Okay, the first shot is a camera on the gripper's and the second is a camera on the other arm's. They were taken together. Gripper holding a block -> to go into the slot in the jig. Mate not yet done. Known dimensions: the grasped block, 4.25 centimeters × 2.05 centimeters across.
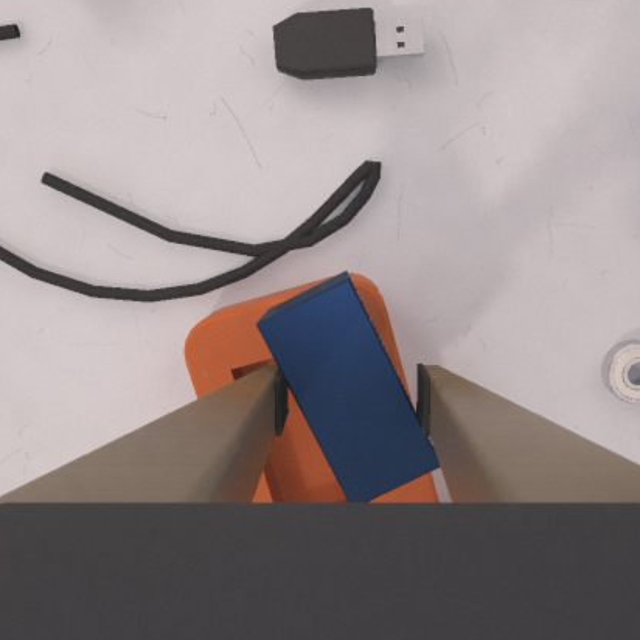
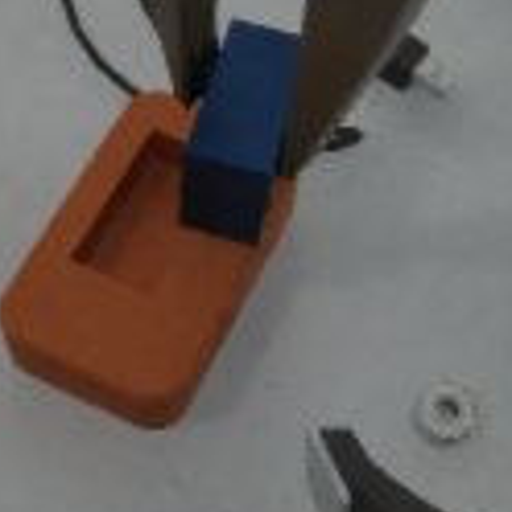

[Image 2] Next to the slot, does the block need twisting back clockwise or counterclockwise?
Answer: clockwise

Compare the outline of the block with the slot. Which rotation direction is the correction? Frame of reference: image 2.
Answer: Clockwise

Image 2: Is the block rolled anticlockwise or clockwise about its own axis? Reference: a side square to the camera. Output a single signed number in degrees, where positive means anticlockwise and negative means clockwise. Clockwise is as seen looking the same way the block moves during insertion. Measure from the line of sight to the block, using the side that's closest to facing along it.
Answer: -7

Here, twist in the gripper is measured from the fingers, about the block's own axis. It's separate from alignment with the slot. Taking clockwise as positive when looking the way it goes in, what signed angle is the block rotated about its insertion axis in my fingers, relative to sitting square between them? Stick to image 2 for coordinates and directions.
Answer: -26°

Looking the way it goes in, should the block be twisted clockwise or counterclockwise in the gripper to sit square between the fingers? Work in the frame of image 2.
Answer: It should be twisted clockwise in the gripper.

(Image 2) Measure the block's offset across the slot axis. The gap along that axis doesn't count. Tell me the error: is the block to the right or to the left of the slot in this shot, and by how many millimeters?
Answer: To the right, 22 millimeters

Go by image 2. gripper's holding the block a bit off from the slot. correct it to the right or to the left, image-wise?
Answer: to the left

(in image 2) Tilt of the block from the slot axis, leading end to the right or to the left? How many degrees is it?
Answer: 2 degrees left

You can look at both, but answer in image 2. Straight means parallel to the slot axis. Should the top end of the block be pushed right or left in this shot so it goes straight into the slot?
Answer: Left.

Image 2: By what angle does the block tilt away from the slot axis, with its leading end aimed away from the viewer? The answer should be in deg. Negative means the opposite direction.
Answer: 0

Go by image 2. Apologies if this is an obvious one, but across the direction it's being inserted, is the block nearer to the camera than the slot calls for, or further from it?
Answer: further
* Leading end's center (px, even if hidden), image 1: [347, 369]
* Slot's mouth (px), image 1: [301, 441]
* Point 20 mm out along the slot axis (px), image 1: [296, 466]
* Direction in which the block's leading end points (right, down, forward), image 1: [-0.03, -0.18, 0.98]
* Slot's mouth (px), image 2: [151, 208]
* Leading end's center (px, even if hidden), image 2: [239, 169]
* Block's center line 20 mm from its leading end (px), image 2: [246, 124]
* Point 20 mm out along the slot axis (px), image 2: [149, 166]
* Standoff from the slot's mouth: 8 mm
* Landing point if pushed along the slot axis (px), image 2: [237, 186]
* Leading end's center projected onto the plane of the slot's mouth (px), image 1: [348, 363]

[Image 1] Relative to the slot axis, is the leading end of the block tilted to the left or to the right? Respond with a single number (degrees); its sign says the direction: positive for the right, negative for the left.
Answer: -1
